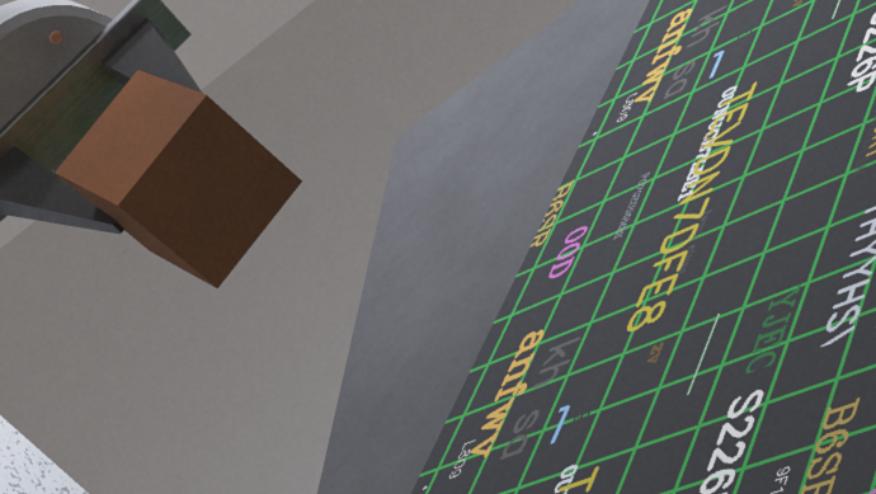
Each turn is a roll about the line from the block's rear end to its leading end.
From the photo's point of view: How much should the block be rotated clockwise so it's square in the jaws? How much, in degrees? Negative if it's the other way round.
5.6
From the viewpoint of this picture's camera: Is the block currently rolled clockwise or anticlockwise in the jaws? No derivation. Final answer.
anticlockwise
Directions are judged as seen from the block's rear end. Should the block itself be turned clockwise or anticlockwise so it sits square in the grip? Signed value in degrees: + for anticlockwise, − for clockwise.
5.6
